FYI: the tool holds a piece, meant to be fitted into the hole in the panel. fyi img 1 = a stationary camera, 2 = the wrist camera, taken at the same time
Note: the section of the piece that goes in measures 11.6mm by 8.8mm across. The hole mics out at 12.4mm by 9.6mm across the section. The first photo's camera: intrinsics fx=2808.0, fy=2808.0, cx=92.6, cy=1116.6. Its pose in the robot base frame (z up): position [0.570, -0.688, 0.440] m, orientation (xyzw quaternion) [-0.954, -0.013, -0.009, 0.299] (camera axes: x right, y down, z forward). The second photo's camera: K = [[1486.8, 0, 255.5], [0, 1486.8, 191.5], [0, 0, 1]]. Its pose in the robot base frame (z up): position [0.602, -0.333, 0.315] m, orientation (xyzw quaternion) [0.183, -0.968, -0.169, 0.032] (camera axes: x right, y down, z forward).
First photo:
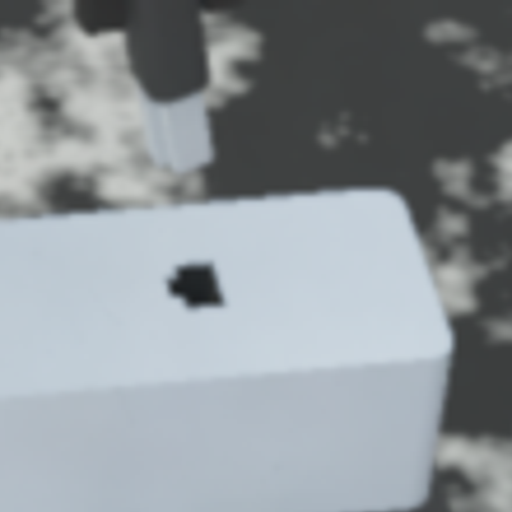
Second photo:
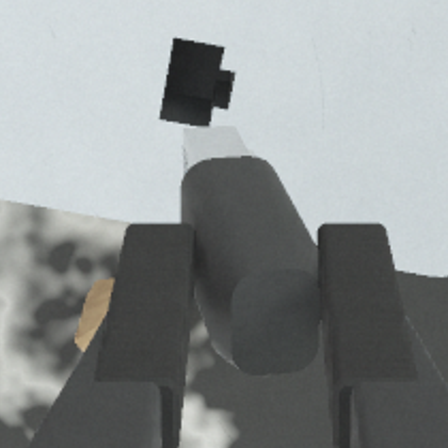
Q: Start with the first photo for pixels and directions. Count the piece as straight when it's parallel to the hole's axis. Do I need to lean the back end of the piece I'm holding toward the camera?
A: No.
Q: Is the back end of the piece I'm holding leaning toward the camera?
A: Yes.
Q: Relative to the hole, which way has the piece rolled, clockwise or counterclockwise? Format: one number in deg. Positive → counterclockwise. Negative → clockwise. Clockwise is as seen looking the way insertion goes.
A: 11
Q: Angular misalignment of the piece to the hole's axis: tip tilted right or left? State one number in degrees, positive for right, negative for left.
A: 11
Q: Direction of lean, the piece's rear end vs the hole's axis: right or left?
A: left
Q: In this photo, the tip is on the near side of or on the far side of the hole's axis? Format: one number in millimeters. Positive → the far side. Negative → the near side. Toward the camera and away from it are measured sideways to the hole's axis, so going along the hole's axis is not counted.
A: 2.1
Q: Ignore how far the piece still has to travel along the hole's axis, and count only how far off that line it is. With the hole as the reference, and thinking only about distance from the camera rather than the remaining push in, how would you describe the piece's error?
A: Further from the camera than the target
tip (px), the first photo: (183, 149)
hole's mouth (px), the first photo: (199, 285)
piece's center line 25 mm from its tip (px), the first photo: (162, 24)
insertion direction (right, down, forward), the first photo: [-0.03, 0.57, 0.82]
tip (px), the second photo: (208, 169)
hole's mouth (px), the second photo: (191, 83)
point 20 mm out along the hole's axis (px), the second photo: (185, 125)
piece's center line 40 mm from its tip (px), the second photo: (270, 311)
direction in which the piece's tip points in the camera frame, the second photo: [-0.19, -0.38, 0.91]
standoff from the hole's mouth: 26.8 mm
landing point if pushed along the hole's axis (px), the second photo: (214, 108)
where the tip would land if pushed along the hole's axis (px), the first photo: (175, 276)
